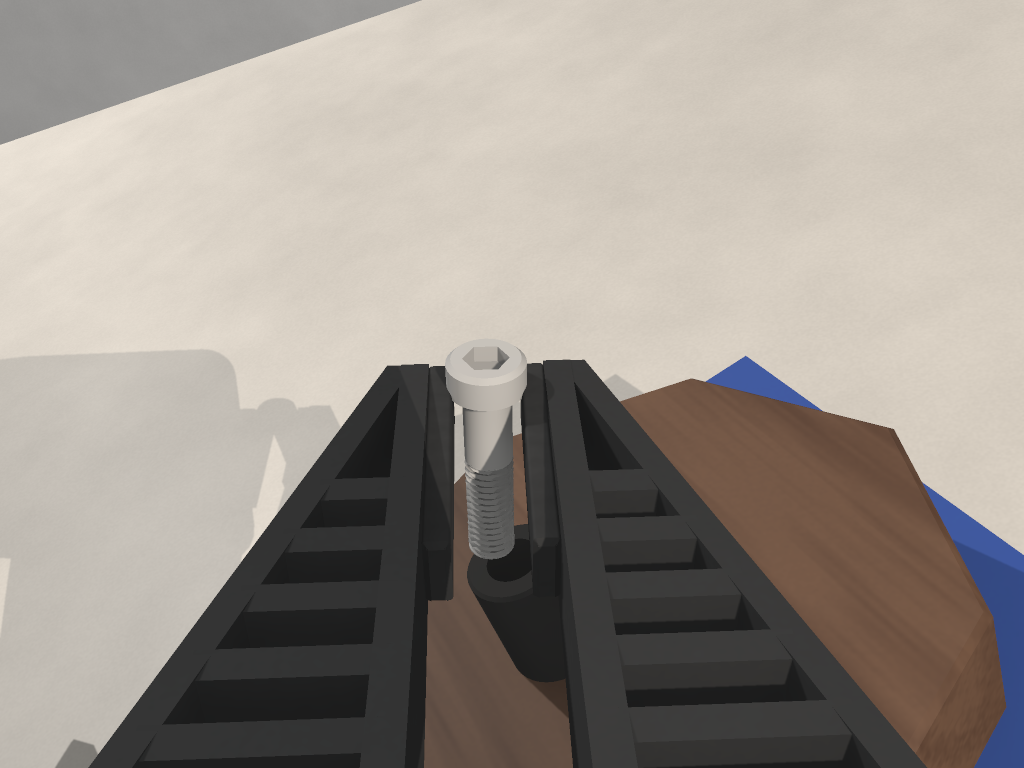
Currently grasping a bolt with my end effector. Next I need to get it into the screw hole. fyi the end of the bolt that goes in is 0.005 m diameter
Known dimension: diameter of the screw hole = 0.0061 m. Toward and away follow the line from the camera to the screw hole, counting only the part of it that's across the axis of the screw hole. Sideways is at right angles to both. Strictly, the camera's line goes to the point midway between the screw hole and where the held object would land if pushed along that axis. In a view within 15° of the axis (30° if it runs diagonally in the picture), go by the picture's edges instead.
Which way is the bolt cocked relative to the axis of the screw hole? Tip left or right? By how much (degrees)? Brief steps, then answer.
Tip at (491, 544)
20 mm back along its center line: (486, 390)
If it were straight, that would be at (418, 408)
The difference has a component of 68.6 px right
At about 10.43 px/mm, that's 68.6 / 10.43 = 6.6 mm
Its tail end leans asin(6.6 / 20) = 19° that way, so its tip points left
So: Left, 19°
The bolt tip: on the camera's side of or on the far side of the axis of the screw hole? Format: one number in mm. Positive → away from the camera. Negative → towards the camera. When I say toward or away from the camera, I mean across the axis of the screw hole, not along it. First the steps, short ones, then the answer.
Tip at (491, 544), screw hole at (512, 559)
Gap along the axis ≈ 5.9 mm
Pushed straight in, it lands at (510, 579)
Its miss has a component of 16.2 px towards the camera
Scale that way ≈ 6.42 px/mm
Offset = 16.2 / 6.42 = 2.5 mm
So: -2.5
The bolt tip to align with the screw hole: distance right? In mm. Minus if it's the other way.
+1.2
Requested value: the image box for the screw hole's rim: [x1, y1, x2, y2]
[486, 538, 538, 581]
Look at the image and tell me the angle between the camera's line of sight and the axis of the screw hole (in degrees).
46°
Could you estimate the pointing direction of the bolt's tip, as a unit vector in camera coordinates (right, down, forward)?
[0.01, 0.82, 0.57]
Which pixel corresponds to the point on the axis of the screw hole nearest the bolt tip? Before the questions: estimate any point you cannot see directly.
(494, 524)
